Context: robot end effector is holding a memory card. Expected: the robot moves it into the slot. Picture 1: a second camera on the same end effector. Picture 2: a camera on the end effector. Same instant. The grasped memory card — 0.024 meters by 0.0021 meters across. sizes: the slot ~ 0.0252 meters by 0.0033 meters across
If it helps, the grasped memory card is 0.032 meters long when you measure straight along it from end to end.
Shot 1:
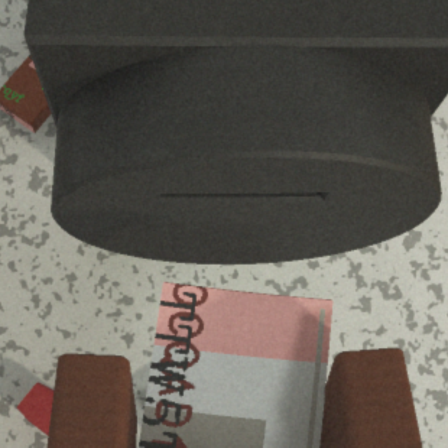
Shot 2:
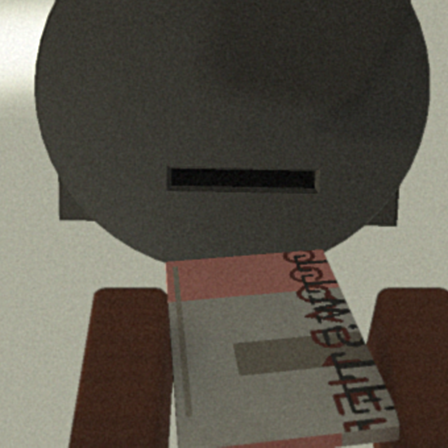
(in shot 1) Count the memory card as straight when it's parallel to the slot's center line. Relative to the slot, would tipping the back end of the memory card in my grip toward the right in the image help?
Yes
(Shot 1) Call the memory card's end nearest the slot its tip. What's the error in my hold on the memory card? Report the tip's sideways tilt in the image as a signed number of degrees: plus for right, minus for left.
7.6°
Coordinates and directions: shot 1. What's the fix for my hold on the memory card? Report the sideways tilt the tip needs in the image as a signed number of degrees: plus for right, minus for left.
-7.6°
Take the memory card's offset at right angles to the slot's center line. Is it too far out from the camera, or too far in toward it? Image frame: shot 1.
Too far in toward the camera, 5 mm.
